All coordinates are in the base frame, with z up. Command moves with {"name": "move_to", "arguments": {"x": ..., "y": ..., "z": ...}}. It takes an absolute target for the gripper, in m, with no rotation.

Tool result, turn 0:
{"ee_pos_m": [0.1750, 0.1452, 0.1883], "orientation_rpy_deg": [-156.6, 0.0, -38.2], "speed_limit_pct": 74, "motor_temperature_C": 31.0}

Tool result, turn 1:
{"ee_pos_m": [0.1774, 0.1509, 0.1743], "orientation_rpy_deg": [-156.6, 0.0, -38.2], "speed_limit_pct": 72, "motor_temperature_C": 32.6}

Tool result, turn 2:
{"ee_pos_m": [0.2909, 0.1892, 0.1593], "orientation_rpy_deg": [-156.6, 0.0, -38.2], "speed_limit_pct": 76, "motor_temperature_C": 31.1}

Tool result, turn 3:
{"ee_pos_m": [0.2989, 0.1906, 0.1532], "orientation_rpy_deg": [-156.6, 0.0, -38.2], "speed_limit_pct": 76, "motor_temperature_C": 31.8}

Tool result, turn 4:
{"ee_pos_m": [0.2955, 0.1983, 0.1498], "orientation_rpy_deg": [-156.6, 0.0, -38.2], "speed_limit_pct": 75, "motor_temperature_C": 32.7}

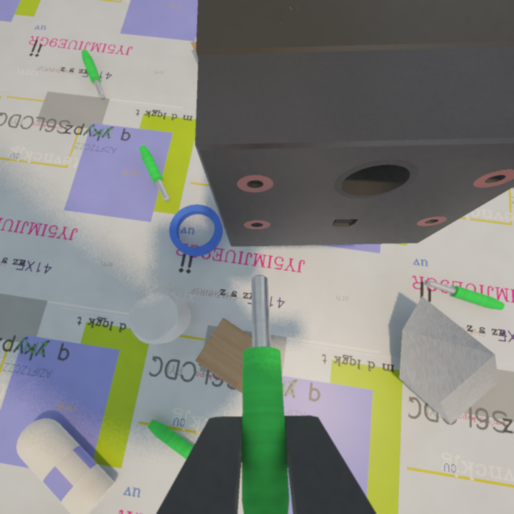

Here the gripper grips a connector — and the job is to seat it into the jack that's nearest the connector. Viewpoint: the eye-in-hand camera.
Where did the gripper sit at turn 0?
[0.1750, 0.1452, 0.1883]
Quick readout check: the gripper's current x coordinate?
0.2955 m
